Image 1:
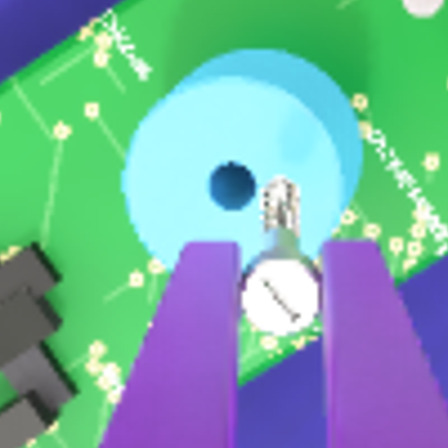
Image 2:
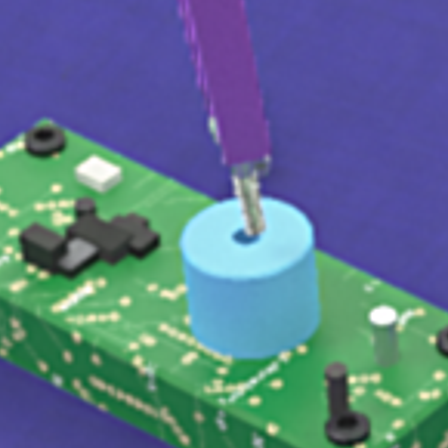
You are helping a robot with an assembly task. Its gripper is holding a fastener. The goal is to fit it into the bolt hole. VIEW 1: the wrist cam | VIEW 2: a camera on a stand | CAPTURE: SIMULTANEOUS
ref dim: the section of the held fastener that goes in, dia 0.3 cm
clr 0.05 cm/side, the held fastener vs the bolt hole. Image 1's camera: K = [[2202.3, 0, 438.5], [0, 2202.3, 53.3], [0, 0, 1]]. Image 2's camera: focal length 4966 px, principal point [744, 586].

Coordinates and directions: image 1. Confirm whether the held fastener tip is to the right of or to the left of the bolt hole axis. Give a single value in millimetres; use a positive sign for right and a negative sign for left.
4.7

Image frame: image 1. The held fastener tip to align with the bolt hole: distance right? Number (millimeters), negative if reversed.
-4.7

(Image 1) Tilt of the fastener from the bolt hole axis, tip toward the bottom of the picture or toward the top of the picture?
up

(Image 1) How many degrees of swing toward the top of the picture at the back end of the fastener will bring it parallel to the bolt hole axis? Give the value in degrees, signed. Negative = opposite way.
7

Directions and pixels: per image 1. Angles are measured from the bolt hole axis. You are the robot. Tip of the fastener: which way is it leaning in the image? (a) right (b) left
b
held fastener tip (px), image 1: [280, 194]
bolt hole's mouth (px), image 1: [232, 186]
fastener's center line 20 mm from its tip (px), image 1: [280, 290]
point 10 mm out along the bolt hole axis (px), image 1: [209, 215]
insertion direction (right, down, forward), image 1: [0.08, -0.16, 0.98]
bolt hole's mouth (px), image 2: [246, 236]
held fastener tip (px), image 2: [256, 228]
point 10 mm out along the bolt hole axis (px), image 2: [240, 177]
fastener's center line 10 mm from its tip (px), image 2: [244, 177]
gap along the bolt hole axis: 4.7 mm
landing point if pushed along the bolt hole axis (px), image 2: [259, 255]
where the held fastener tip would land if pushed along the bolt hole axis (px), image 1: [289, 181]

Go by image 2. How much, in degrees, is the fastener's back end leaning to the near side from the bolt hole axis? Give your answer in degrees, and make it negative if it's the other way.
10

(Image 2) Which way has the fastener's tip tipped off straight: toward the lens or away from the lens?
Away from the lens, by 10°.
